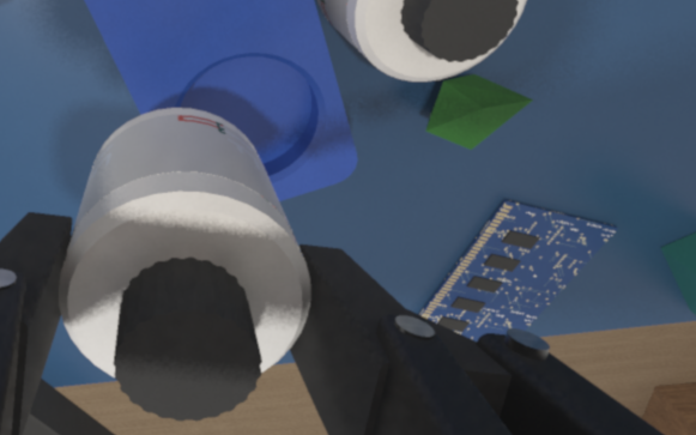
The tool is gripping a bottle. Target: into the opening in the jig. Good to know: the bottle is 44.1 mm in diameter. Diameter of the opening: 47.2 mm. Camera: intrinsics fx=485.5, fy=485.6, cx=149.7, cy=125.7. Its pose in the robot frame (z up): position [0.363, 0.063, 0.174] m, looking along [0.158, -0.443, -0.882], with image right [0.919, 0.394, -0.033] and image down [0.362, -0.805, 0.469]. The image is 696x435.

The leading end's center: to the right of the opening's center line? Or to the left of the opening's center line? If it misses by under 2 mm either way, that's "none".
left
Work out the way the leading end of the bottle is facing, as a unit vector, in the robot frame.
[0.04, -0.11, -0.99]
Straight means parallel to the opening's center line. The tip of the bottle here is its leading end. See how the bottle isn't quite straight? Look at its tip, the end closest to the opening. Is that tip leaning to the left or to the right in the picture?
Left
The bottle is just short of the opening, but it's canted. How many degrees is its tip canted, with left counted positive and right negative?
+2°
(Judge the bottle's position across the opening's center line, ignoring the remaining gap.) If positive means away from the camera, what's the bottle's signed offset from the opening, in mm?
-9.3 mm
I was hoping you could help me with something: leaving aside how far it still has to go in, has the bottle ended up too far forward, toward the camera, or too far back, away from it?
forward
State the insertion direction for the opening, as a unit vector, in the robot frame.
[0.00, 0.00, -1.00]
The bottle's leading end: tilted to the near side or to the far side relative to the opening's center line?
far side
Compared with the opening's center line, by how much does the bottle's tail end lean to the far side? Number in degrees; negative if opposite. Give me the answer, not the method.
-6
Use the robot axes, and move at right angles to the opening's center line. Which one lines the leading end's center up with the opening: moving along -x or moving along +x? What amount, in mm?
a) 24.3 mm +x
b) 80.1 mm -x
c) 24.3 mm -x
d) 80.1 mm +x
a
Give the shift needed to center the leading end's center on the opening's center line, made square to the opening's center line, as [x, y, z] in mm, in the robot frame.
[24.3, 5.8, 0.0]
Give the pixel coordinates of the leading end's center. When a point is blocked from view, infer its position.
(176, 186)
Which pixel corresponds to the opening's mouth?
(248, 125)
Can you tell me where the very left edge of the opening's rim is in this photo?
(179, 137)
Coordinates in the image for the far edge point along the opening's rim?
(255, 182)
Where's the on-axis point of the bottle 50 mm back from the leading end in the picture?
(185, 336)
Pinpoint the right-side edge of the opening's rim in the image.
(320, 113)
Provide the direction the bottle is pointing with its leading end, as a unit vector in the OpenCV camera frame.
[0.02, -0.36, 0.93]
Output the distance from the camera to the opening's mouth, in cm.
16.6 cm
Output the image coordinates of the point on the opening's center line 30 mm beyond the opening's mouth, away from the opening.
(263, 175)
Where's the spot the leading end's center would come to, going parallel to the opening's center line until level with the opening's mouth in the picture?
(174, 113)
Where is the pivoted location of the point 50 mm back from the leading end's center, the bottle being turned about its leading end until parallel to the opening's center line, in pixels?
(181, 362)
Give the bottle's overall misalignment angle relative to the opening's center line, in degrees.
7°
